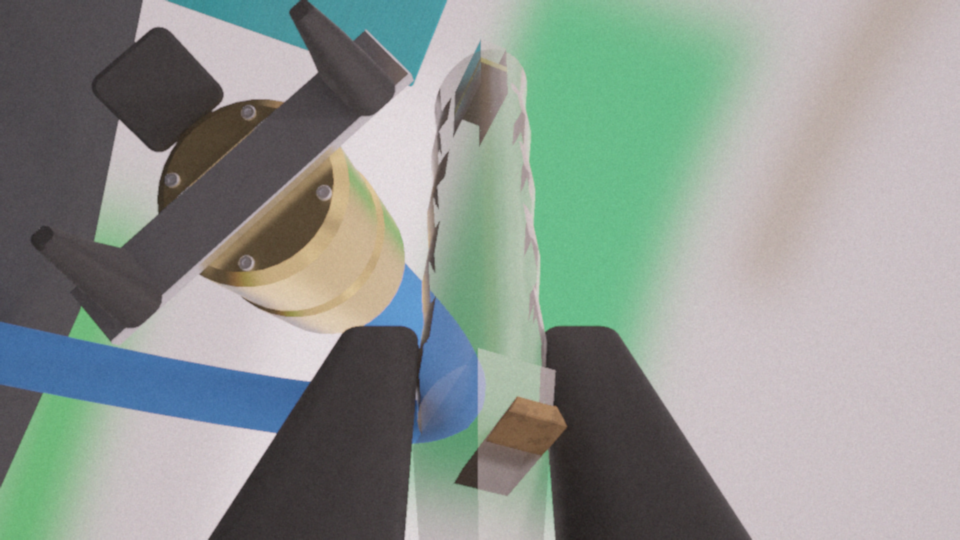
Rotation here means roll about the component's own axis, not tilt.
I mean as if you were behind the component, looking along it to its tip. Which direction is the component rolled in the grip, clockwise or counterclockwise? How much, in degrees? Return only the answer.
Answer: Clockwise, 24°
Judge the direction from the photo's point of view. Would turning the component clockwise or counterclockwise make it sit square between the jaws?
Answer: Counterclockwise
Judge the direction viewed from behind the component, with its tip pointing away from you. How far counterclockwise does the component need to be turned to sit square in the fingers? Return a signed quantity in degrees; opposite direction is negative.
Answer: 24
